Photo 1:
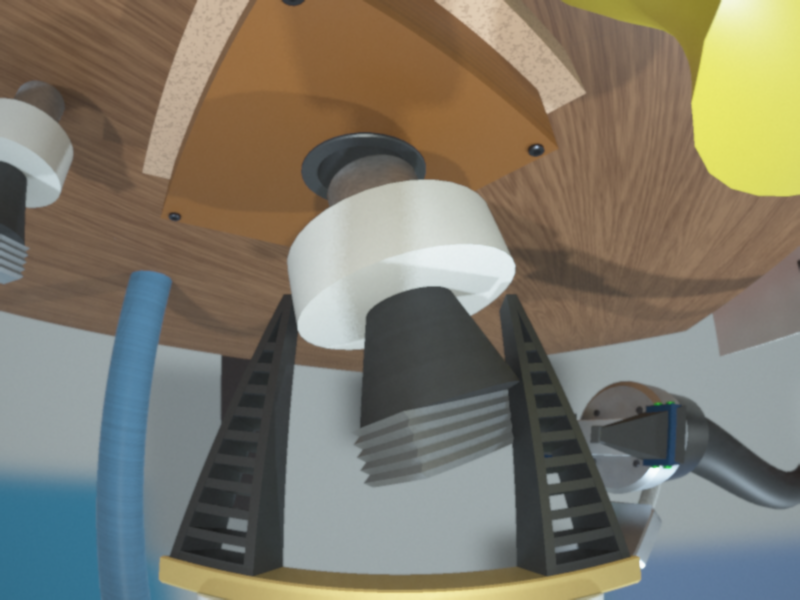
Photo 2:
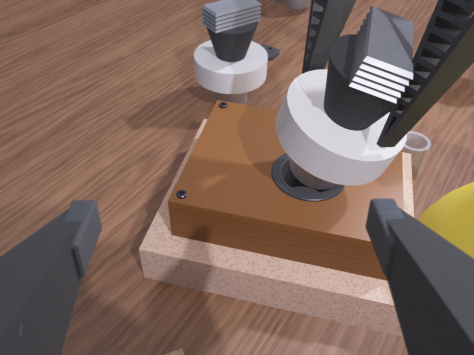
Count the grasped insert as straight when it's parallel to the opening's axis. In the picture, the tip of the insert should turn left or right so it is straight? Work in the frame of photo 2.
right
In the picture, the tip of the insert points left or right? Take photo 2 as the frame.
left
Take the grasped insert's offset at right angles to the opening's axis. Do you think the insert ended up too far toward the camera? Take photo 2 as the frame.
Yes
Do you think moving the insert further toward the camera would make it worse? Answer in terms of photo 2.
Yes
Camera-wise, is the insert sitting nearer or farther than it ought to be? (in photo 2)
nearer
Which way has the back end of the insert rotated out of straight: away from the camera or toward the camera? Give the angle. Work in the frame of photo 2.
Toward the camera, 5°
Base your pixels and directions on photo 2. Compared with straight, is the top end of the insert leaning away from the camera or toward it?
Toward
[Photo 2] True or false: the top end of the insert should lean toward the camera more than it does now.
False
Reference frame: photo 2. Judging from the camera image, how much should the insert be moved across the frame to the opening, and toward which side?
2.4 mm toward the left
